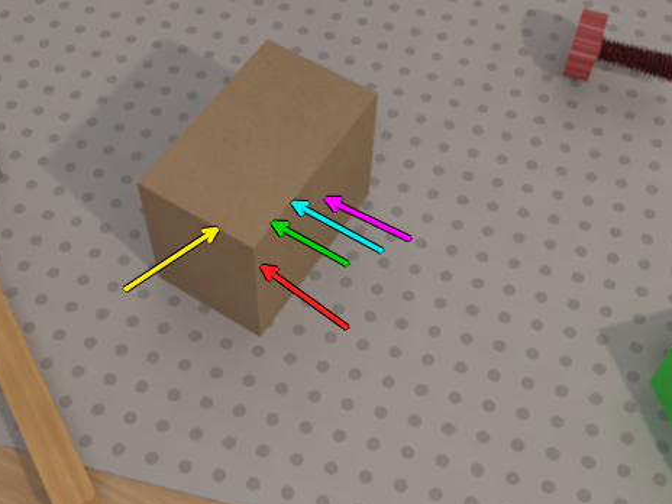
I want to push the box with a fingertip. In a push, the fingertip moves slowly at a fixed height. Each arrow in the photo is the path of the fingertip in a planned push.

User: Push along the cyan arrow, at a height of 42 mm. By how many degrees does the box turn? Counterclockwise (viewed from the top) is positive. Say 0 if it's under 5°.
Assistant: 0
